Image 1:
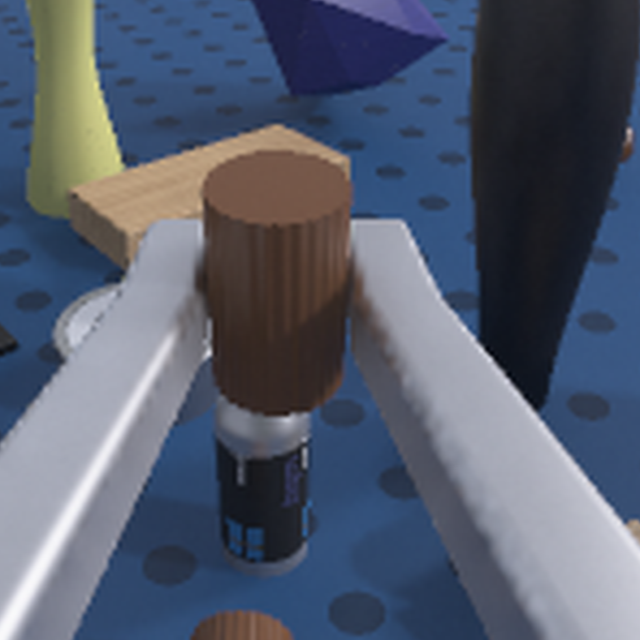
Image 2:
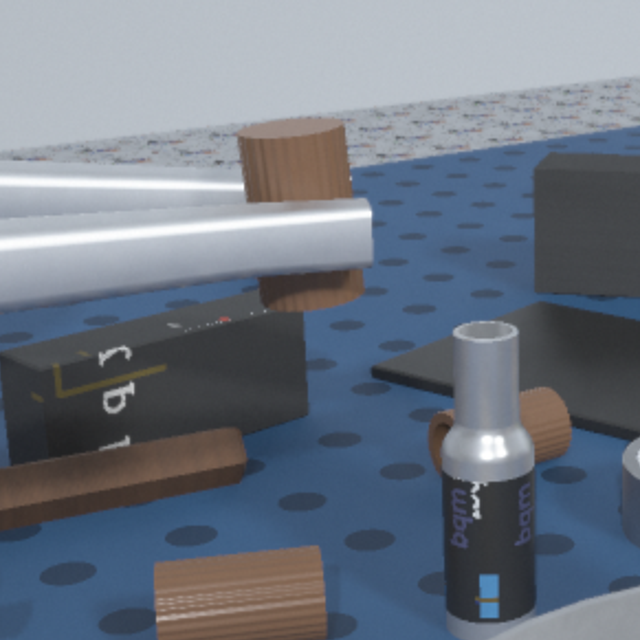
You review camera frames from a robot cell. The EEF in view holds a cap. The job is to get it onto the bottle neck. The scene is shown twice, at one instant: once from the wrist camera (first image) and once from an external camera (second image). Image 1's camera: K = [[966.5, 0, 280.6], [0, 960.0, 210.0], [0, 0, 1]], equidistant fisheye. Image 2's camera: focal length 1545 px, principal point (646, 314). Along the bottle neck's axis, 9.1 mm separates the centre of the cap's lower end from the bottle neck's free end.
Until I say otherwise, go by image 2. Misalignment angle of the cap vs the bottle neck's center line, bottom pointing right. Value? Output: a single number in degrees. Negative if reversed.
4
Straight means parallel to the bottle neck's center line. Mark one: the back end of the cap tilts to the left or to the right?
left
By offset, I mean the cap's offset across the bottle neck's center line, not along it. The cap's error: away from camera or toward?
Toward the camera.
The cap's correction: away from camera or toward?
Away from the camera.
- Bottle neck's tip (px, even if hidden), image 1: (259, 307)
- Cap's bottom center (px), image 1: (278, 372)
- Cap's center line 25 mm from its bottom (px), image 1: (276, 206)
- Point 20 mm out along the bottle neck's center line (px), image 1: (257, 194)
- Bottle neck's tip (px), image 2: (485, 330)
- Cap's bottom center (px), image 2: (313, 295)
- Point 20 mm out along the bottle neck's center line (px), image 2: (483, 216)
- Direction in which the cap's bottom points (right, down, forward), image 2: [0.06, 0.95, 0.31]
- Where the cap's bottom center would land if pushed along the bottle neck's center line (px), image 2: (315, 349)
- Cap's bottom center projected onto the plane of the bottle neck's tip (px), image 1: (278, 425)
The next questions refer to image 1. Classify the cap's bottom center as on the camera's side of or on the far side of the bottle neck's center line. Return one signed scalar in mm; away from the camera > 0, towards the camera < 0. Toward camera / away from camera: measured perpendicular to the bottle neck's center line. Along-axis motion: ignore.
-29
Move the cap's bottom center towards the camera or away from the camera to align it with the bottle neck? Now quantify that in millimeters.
Away, 29 mm
